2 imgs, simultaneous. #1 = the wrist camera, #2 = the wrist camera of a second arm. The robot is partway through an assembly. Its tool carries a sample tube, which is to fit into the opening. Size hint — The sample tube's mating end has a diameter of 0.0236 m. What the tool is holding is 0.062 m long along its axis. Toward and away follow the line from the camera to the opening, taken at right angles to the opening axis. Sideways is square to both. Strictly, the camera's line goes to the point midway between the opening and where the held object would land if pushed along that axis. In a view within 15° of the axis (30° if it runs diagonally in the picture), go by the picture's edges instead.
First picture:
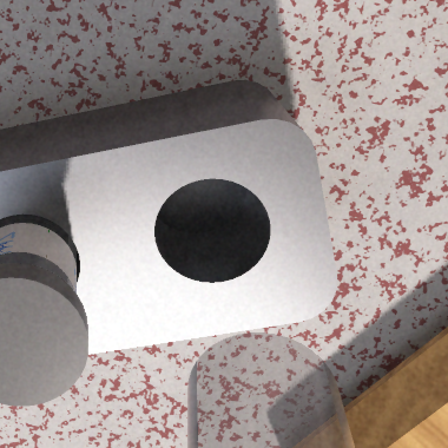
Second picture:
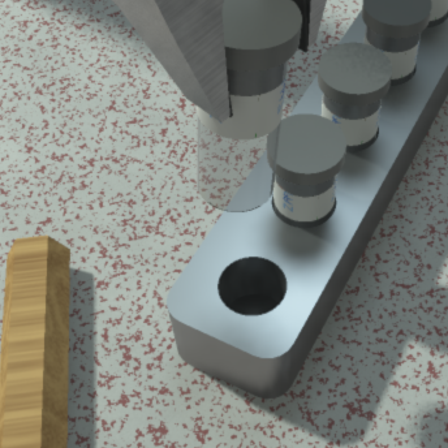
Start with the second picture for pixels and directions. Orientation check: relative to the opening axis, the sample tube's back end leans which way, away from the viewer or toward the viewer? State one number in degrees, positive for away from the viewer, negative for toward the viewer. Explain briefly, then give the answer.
If it were straight, the sample tube would be seen about 39° from end-on
It's seen about 44° from end-on
Its back end leans 44 - 39 = 5° away from the viewer, so its tip points toward the viewer
Final answer: 5
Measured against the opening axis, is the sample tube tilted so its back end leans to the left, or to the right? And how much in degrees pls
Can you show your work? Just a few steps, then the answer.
Tip at (235, 185)
50 mm back along its center line: (243, 52)
If it were straight, that would be at (226, 63)
The difference has a component of 17.6 px to the right
At about 3.88 px/mm, that's 17.6 / 3.88 = 4.5 mm
Its back end leans asin(4.5 / 50) = 5° that way, so its tip points to the left
Final answer: right, 5 deg
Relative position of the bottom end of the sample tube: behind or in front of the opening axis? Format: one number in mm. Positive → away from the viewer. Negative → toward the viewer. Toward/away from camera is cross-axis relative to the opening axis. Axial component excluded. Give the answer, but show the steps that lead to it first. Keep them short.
The second picture: tip at (235, 185), opening at (252, 285)
The first picture: tip at (261, 393), opening at (211, 231)
Let g be the gap along the axis, d the offset away from the second picture's camera, and s the offset to the right in the second picture
s ≈ -3.5 mm
In the second picture it looks 31.0 mm out along the axis: 0.52 g + 0.85 d + 0.01 s = 31.0
In the first picture it looks -1.5 mm across the axis (right is positive): -0.92 d - 0.4 s = -1.5
Solving: g = 54.5 mm, d = 3.2 mm
Final answer: 3.2
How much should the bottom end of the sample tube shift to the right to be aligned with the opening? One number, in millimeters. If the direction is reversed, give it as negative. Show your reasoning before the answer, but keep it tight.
Tip at (235, 185), opening at (252, 285)
Gap along the axis ≈ 54.2 mm
Pushed straight in, it lands at (242, 278)
Its miss has a component of 9.5 px to the left
Scale that way ≈ 2.75 px/mm
Offset = 9.5 / 2.75 = 3.5 mm
Final answer: 3.5
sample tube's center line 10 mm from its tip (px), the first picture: (266, 431)
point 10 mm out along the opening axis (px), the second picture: (251, 270)
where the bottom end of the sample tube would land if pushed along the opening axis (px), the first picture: (211, 250)
